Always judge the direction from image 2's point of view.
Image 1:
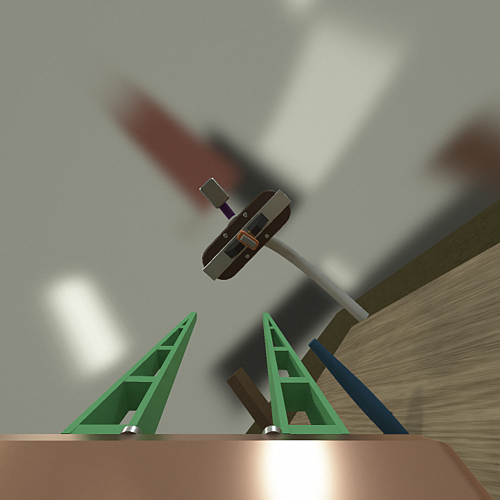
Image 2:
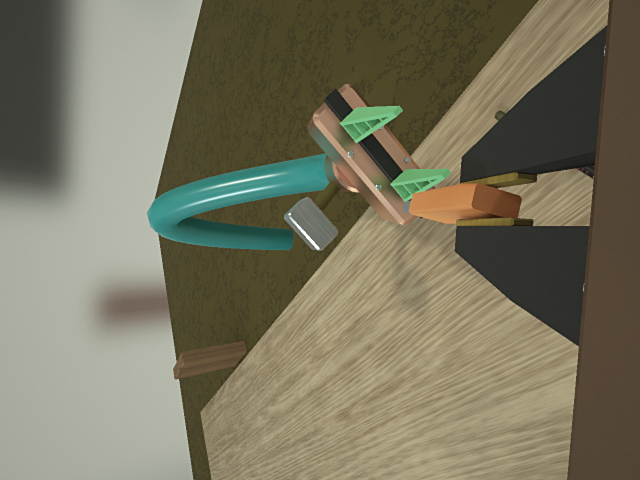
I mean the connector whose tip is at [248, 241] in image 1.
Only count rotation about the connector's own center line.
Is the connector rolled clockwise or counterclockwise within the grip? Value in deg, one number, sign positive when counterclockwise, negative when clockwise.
-10
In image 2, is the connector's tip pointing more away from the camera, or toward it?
away
